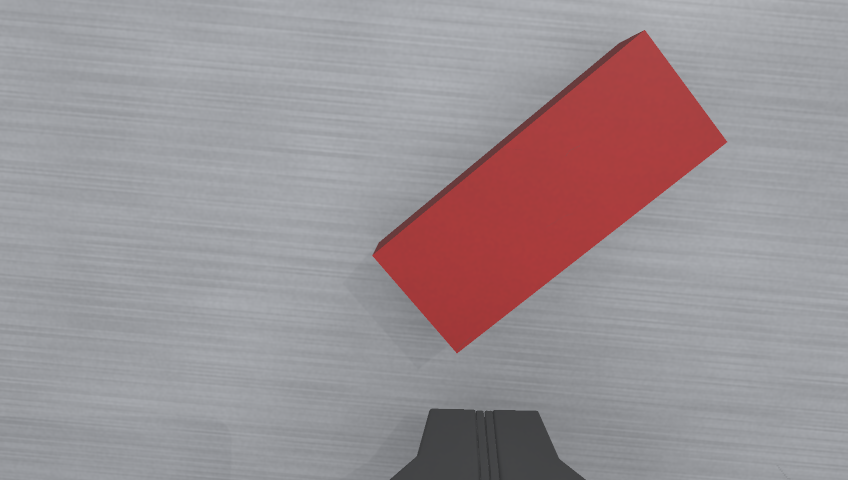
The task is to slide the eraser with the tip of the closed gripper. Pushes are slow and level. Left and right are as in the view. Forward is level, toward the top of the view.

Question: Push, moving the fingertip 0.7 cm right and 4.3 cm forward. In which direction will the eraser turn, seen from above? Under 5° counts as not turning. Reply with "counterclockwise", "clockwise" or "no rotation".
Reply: clockwise
